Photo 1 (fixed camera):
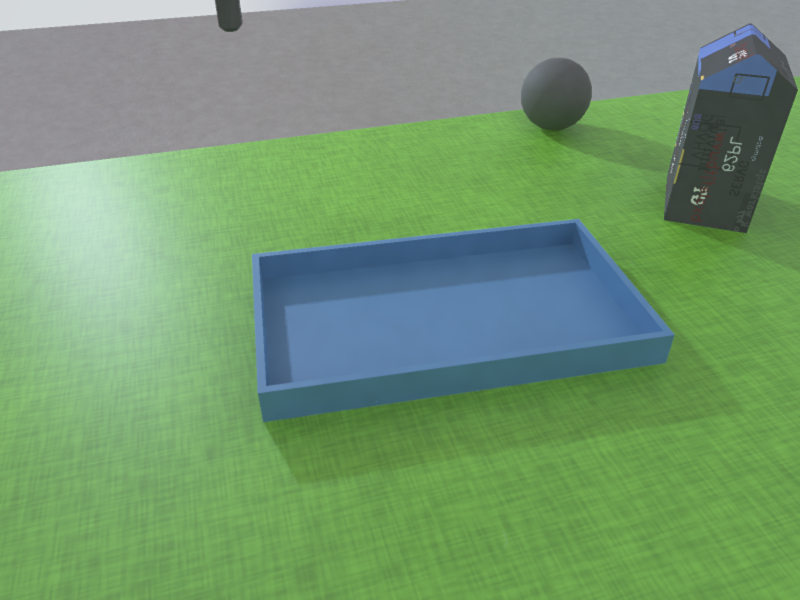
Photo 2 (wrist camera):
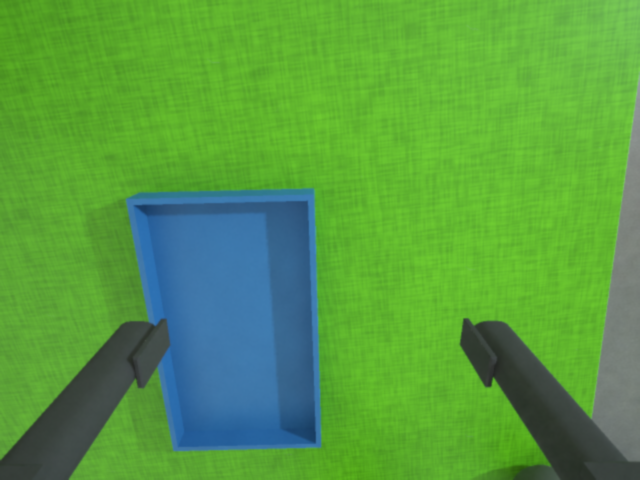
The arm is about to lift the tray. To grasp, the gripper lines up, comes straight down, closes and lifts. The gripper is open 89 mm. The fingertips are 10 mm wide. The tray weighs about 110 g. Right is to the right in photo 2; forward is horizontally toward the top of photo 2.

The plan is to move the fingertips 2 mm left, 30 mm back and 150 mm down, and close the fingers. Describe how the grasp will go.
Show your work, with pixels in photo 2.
Open fingertips: [248, 250] and [376, 250]
Their height above the table: 14 mm
Way in: clear.
The fingers overlap it by 6 mm from their tips.
Width at the pads: 3 mm
Once gripped, the pads press on it head-on.
Weight: about 110 g
Center of mass: [239, 327], 88 mm horizontally from the middle of where it's gripped
The pads can hold that.
Answer: It's held firmly, and lifts cleanly.
